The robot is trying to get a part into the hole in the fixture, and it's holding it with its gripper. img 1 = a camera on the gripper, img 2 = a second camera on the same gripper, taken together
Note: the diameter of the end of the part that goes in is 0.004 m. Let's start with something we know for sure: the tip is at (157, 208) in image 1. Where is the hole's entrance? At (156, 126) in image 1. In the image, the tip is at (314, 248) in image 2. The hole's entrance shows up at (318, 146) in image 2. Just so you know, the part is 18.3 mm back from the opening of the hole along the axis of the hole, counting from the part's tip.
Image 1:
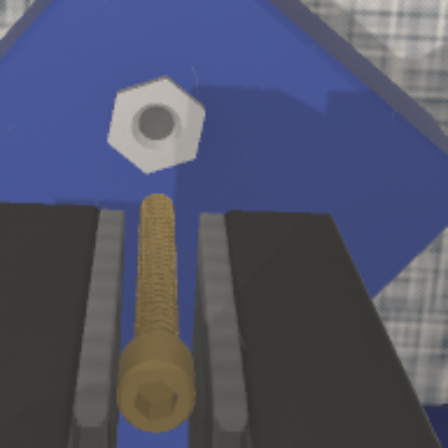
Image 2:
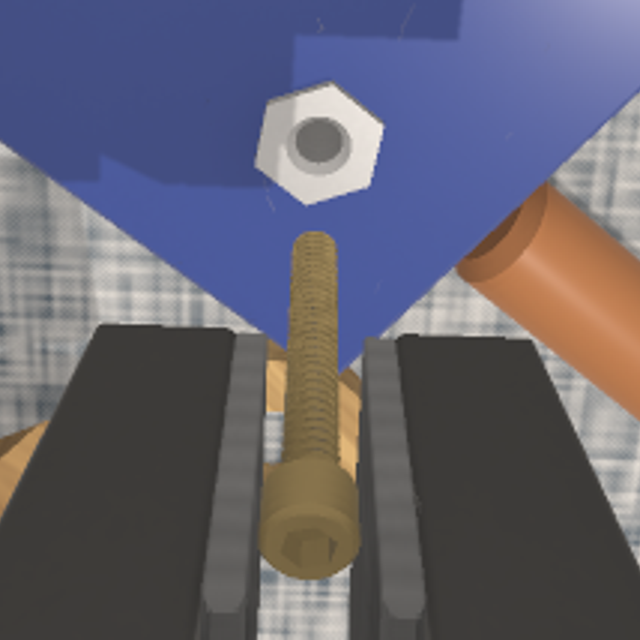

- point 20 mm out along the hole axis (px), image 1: (153, 213)
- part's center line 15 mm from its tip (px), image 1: (156, 295)
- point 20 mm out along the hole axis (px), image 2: (319, 264)
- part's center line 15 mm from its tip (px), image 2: (312, 385)
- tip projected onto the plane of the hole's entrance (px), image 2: (315, 142)
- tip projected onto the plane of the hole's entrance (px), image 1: (159, 129)
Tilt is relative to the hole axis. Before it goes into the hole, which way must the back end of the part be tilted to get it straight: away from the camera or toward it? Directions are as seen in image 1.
The back end must be tilted 3° away from the camera.
